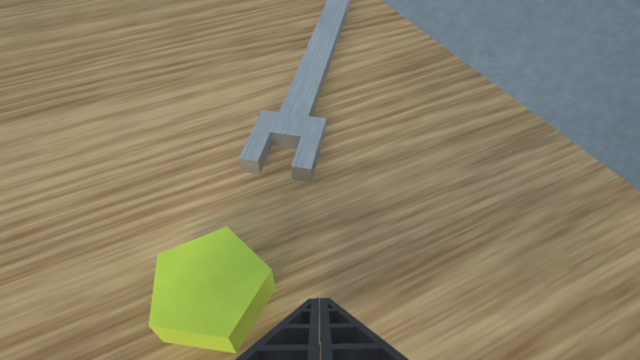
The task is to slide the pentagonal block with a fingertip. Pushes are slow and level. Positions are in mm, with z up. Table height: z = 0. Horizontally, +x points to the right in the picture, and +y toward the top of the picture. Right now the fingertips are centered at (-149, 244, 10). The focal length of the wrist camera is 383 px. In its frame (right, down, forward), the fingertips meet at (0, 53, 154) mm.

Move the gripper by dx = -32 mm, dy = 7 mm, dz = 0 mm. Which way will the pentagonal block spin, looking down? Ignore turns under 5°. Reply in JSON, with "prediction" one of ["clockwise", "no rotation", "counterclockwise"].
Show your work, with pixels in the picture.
The push goes from (319, 312) to (242, 295).
In the picture, it goes mostly left.
The center of mass is at (212, 289).
The push's line passes through the center of mass.
Pushing left, through the center of mass, slides it with almost no turn.
Answer: {"prediction": "no rotation"}

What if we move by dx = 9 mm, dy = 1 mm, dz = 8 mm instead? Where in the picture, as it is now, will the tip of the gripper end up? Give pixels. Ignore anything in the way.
(342, 302)

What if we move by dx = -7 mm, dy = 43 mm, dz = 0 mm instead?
(304, 223)
